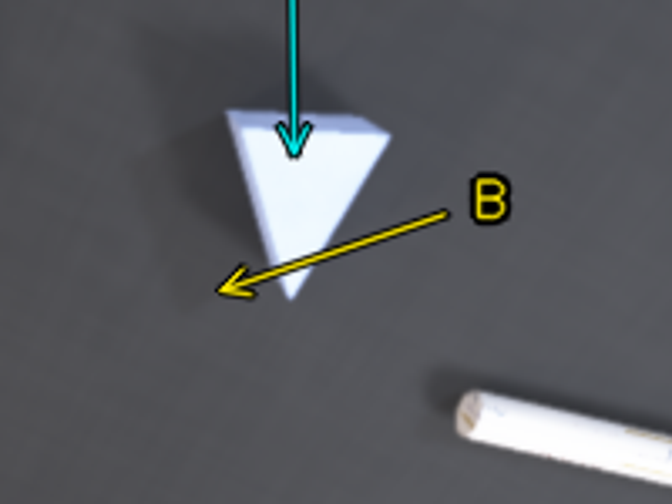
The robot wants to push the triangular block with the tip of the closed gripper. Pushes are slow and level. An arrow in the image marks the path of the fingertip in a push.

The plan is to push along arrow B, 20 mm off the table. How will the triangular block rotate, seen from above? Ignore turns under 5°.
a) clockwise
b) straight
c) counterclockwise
a
